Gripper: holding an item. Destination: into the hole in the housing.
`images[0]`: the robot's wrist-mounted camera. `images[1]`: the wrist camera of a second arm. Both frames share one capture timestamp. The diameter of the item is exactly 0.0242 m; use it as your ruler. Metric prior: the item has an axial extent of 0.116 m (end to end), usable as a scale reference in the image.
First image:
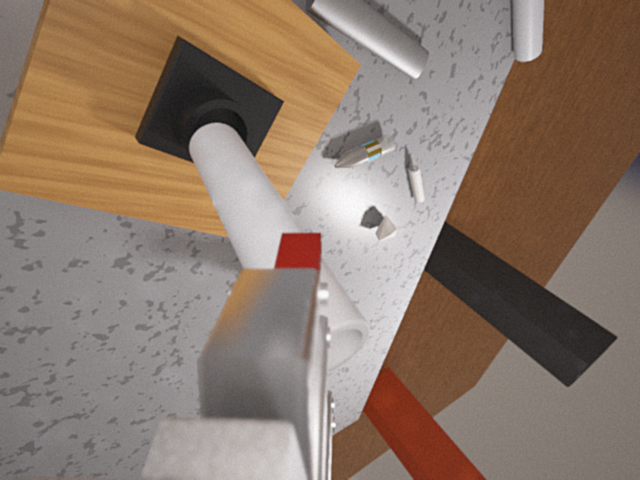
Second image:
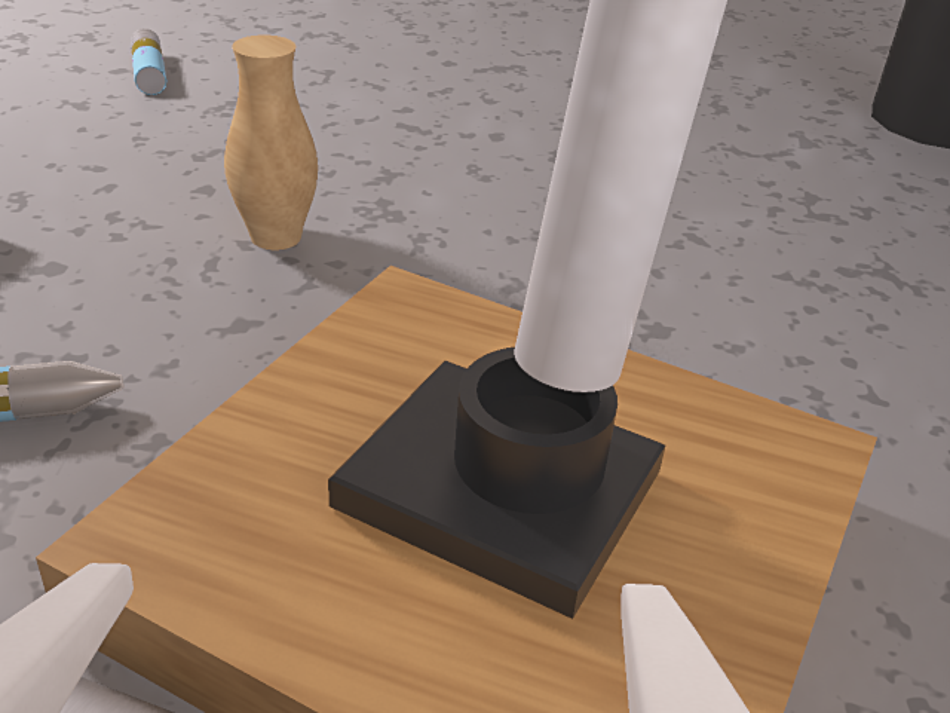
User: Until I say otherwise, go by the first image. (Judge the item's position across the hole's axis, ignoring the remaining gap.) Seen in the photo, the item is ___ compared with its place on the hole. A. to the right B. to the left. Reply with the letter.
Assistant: B
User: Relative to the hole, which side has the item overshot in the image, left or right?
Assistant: Left
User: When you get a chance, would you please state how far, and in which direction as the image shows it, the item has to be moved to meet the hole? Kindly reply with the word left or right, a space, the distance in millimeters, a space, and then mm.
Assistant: right 5.9 mm
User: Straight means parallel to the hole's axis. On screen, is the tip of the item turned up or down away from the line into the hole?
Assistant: up
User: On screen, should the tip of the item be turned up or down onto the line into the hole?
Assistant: down
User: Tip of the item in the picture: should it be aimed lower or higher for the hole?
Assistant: lower
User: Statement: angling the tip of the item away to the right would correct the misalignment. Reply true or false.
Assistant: false
